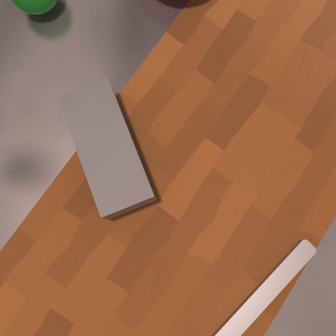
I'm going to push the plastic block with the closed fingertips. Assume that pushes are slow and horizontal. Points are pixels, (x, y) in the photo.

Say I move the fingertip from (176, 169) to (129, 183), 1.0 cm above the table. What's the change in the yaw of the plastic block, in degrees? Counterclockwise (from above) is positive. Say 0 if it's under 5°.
-21
